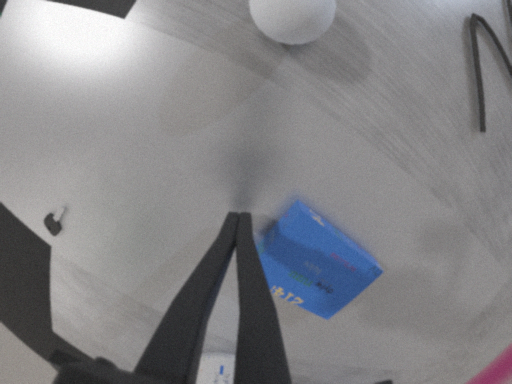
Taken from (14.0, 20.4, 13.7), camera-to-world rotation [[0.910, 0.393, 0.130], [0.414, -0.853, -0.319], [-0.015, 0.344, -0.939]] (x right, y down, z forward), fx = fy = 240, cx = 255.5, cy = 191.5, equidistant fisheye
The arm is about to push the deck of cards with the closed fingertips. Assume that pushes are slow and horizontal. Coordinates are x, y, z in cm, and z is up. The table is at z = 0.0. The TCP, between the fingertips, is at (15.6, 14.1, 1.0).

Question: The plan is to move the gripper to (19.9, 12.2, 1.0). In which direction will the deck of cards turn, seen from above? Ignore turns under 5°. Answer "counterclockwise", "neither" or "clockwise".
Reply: counterclockwise

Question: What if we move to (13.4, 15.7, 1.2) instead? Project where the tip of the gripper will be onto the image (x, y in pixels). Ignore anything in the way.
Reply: (214, 182)

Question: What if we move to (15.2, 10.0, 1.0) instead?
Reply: (211, 265)

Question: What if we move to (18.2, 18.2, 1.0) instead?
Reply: (312, 176)
